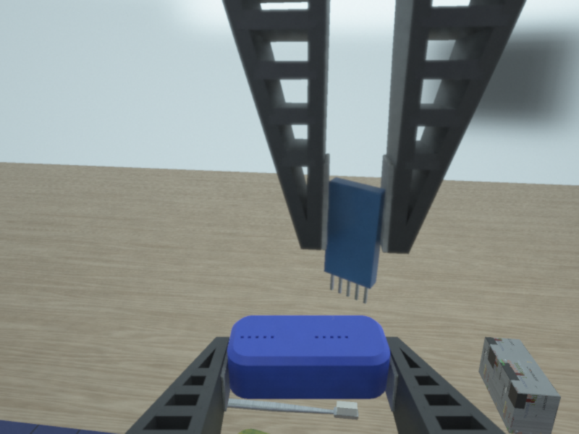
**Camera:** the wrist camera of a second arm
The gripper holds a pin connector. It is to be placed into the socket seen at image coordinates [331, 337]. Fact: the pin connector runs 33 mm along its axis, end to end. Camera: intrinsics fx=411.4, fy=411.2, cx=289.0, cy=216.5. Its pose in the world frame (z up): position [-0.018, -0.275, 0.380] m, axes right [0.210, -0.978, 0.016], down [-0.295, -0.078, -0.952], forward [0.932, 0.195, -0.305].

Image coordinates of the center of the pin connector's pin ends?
[347, 295]

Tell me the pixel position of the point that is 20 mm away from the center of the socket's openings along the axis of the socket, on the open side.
[334, 285]

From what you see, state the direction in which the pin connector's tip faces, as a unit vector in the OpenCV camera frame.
[0.00, 0.89, 0.46]

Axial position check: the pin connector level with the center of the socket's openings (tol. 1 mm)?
No

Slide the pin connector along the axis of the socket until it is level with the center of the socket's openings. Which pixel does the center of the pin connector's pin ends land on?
[343, 372]

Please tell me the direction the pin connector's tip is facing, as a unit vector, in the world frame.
[0.17, 0.02, -0.99]

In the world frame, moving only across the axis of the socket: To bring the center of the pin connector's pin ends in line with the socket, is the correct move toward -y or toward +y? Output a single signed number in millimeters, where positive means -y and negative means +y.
-5.2

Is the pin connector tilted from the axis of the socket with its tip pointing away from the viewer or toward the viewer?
Away

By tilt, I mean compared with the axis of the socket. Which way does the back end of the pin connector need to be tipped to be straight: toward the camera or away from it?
The back end needs to be tipped away from the camera.

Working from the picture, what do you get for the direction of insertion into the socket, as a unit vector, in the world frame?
[0.09, 0.00, -1.00]

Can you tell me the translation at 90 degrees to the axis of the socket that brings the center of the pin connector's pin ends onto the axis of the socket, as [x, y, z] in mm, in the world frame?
[15.4, 5.2, 1.3]

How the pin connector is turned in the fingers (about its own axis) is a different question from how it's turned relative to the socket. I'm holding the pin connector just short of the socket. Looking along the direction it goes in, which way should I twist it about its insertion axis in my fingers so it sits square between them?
Counterclockwise

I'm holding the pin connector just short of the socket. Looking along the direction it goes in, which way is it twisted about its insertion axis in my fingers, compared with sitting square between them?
Clockwise

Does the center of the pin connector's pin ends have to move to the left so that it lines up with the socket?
Yes

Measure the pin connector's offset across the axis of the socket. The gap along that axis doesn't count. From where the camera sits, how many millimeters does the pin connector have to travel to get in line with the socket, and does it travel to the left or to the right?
4.2 mm, to the left

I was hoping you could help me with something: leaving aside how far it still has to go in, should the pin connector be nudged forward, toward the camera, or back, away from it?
back

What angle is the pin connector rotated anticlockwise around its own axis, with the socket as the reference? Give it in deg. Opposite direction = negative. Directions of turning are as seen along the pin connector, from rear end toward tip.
-34

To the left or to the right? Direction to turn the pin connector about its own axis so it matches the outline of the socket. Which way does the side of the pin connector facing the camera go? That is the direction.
Right
